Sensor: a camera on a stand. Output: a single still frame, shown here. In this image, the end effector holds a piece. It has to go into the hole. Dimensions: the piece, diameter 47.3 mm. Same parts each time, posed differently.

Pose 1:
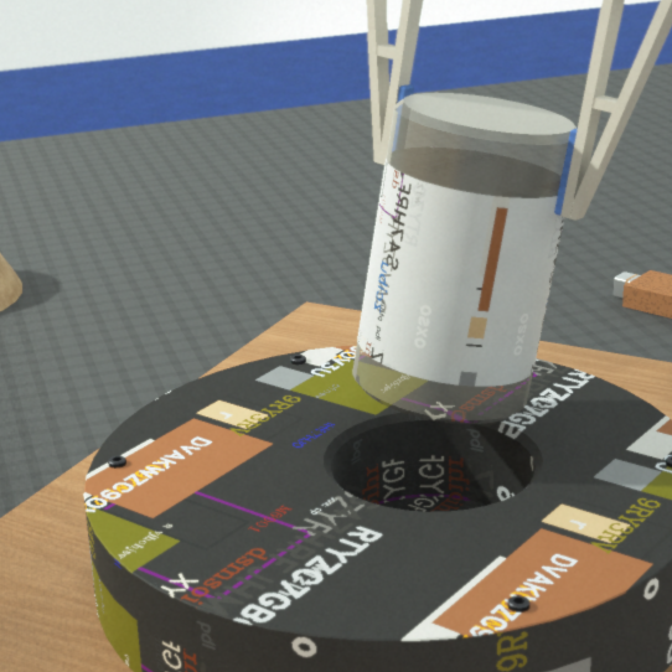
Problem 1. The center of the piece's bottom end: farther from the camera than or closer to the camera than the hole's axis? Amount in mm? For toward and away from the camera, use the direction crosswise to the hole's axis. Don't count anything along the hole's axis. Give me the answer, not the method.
Farther, 11.8 mm

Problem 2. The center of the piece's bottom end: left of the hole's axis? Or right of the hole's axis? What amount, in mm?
Right, 1.8 mm

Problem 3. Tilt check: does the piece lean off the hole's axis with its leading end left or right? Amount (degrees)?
Left, 10°

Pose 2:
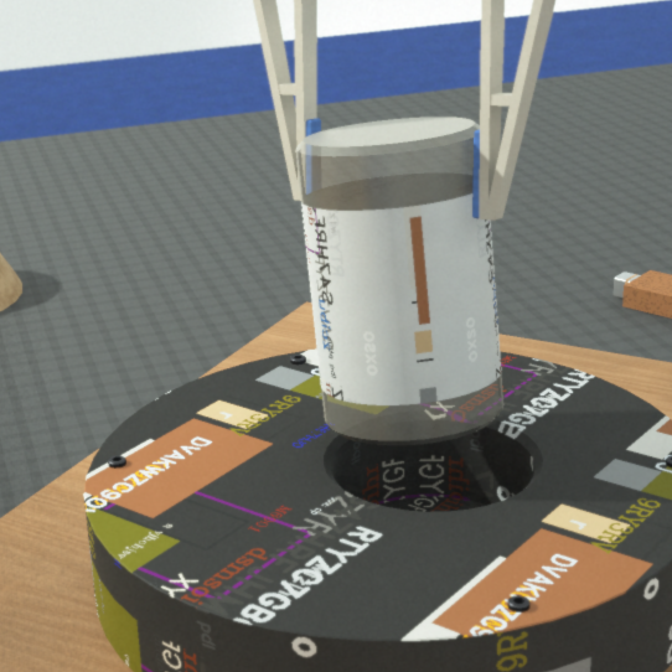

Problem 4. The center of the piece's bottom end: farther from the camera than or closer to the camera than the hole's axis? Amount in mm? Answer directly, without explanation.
Farther, 2.4 mm

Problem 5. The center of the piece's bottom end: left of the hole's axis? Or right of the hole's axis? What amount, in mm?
Left, 4.7 mm

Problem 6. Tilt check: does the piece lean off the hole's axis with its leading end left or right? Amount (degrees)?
Right, 4°
